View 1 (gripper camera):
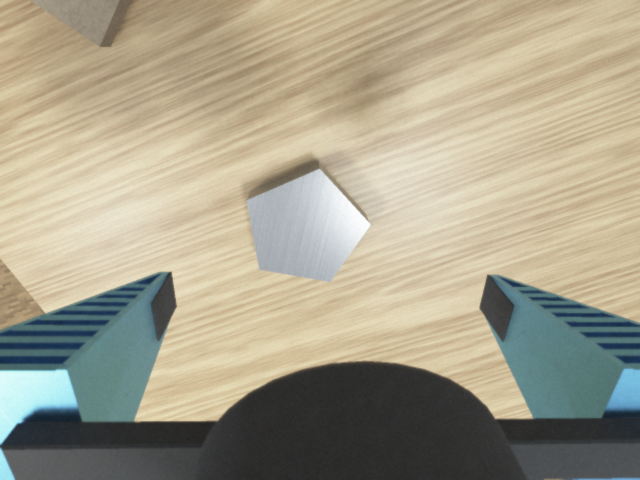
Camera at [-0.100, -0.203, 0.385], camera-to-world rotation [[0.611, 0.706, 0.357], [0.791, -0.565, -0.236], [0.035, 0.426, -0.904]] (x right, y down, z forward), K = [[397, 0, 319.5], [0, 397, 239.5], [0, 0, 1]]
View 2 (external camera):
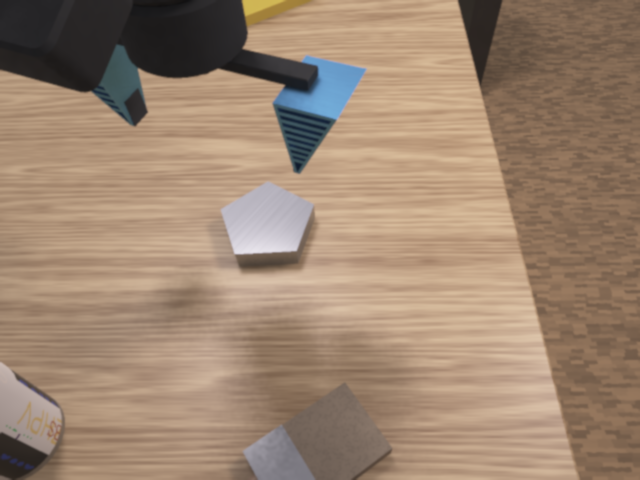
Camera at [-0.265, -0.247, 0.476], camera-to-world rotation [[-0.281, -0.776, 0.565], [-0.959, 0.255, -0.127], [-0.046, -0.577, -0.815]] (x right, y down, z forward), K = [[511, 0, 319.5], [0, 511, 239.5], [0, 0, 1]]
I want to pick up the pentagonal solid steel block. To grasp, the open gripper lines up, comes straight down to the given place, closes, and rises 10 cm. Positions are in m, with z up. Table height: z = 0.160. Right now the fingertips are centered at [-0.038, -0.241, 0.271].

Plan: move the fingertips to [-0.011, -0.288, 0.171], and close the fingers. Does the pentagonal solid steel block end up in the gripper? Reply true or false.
false

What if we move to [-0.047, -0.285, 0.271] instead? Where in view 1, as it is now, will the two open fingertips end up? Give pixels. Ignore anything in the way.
[68, 338] and [365, 339]
